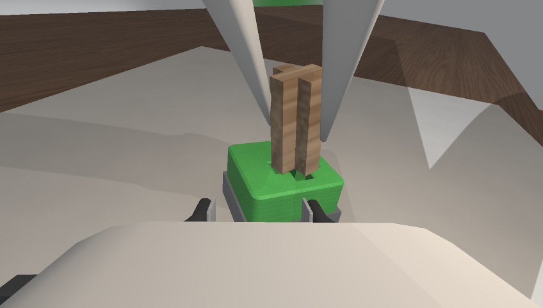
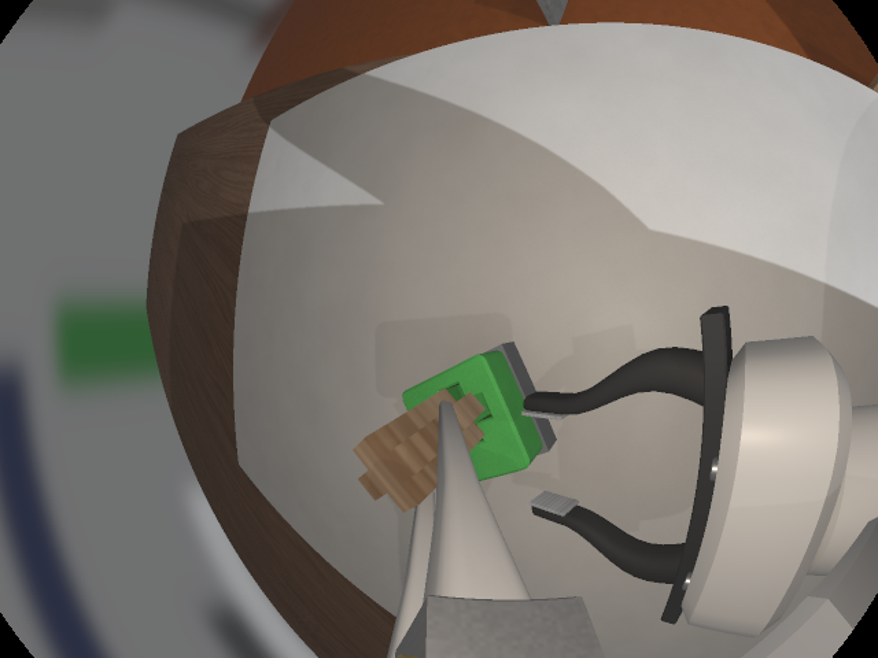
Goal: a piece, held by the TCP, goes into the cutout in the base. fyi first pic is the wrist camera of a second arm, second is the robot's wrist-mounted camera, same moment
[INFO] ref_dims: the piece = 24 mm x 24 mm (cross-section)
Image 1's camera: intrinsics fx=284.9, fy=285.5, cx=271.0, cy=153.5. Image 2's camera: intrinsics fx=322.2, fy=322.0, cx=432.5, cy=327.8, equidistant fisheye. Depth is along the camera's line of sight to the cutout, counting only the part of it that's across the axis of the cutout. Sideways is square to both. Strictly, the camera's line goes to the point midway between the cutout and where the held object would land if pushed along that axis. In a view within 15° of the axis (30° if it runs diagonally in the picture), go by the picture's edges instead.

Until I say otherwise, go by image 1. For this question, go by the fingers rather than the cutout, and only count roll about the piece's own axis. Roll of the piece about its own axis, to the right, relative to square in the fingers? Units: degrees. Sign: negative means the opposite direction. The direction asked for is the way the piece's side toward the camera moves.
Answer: -29
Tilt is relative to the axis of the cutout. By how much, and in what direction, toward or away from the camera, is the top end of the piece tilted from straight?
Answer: 4° toward the camera
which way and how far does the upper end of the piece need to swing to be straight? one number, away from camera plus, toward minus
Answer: +4°
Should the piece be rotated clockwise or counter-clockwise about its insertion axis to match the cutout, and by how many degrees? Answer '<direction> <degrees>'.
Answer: clockwise 16
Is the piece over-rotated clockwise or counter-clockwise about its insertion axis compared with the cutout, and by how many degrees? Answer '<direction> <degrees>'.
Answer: counter-clockwise 16
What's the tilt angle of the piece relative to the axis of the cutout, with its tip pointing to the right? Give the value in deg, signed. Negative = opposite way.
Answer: 7
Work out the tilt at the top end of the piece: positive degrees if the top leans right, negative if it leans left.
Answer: -7°
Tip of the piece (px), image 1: (295, 161)
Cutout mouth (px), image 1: (294, 164)
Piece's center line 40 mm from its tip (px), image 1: (298, 85)
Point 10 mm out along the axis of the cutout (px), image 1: (297, 147)
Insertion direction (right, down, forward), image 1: [-0.11, 0.84, 0.53]
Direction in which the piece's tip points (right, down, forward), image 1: [0.02, 0.82, 0.57]
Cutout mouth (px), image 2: (460, 416)
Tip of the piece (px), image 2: (458, 417)
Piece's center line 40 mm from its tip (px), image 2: (396, 467)
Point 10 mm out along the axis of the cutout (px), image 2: (447, 422)
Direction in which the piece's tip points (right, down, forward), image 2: [0.51, -0.15, 0.85]
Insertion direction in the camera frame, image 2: [0.57, -0.03, 0.82]
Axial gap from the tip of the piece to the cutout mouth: 1.9 mm
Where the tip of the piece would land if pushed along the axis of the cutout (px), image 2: (460, 416)
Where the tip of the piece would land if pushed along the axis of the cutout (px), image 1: (294, 164)
